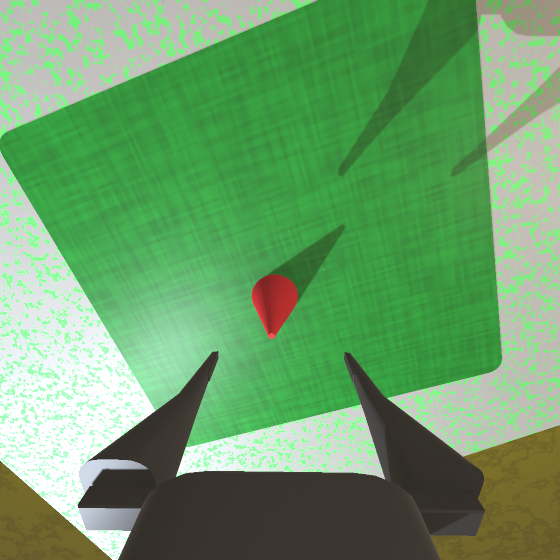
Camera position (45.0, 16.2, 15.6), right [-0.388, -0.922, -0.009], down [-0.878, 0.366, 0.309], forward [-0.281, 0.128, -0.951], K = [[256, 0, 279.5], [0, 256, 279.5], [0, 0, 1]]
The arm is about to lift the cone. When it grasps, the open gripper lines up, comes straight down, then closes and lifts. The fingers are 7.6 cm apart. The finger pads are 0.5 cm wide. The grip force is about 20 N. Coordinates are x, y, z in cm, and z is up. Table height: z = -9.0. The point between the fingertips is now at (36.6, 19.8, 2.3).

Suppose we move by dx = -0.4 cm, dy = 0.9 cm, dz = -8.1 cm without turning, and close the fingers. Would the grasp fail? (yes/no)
no
